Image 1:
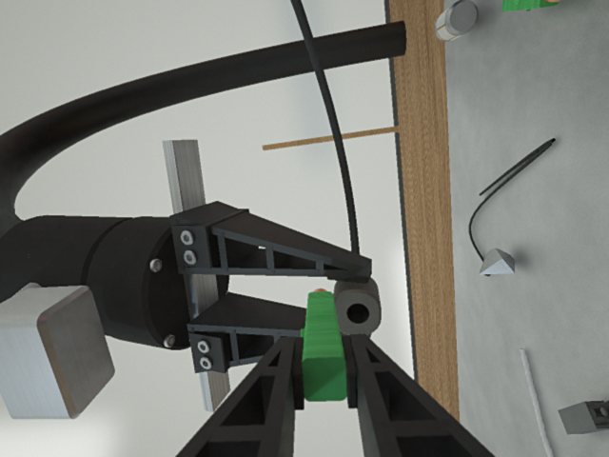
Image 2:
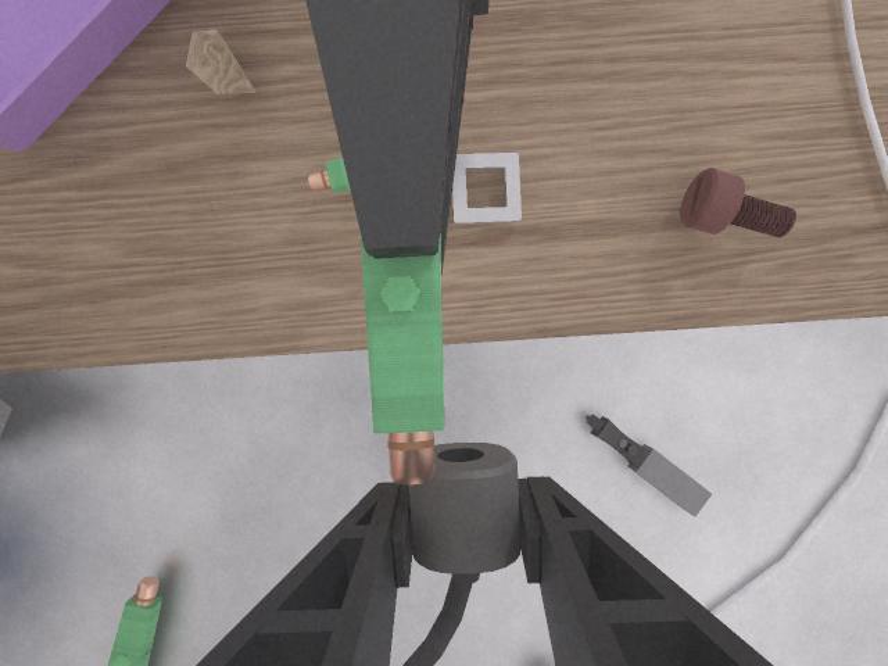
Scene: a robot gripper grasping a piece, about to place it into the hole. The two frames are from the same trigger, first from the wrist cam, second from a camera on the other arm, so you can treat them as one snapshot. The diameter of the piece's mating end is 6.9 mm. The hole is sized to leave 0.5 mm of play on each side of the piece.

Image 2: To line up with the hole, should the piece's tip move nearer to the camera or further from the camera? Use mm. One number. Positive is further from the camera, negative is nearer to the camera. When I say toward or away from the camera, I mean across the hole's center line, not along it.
+12.8
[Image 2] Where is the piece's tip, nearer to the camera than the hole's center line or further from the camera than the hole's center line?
nearer
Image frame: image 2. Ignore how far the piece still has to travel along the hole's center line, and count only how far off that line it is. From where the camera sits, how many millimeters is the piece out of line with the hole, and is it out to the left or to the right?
7.8 mm, to the left
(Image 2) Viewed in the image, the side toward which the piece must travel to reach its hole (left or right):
Right
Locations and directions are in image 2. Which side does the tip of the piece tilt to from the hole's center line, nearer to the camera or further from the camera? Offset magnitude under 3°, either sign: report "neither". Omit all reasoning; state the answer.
nearer
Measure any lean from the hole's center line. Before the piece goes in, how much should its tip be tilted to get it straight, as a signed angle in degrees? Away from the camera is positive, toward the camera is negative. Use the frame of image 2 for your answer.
+7°
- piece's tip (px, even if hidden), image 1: (320, 295)
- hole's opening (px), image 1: (357, 313)
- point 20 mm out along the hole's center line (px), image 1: (358, 346)
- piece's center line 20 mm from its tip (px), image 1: (321, 324)
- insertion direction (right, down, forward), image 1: [0.14, -0.26, 0.96]
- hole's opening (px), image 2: (460, 454)
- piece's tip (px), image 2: (412, 480)
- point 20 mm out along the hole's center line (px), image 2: (455, 340)
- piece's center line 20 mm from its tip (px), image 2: (406, 345)
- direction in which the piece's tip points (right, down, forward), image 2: [0.05, 1.00, -0.06]
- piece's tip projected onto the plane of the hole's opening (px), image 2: (413, 483)
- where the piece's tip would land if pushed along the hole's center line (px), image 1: (320, 294)
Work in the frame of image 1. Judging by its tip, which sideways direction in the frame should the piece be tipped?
Right
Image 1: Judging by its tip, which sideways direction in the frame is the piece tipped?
Left
